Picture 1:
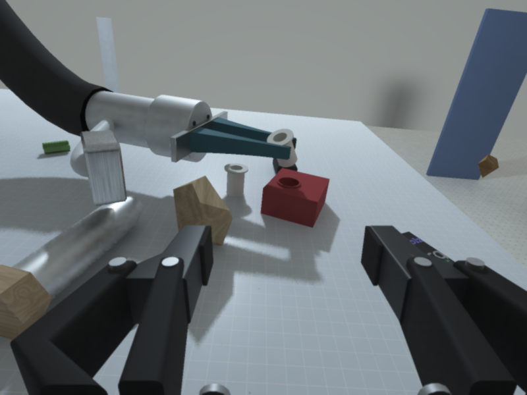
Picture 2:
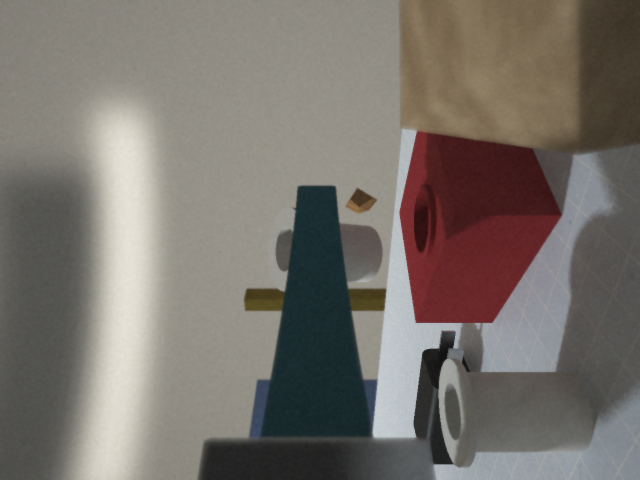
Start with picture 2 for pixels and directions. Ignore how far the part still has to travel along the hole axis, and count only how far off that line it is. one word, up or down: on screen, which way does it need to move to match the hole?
up
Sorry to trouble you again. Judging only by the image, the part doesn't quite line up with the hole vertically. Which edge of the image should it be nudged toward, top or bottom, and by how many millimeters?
Top, 11.8 mm
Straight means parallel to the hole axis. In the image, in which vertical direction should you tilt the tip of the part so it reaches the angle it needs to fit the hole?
Up
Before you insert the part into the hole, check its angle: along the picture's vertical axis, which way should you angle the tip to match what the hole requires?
Up
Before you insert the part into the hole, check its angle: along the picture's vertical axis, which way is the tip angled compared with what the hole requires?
Down
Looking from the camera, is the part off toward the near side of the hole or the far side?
Far side
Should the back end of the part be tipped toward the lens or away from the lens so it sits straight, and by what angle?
Away from the lens, 29.6°
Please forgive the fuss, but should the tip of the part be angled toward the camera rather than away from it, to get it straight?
Yes
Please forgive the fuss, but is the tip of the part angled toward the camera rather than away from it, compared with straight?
No
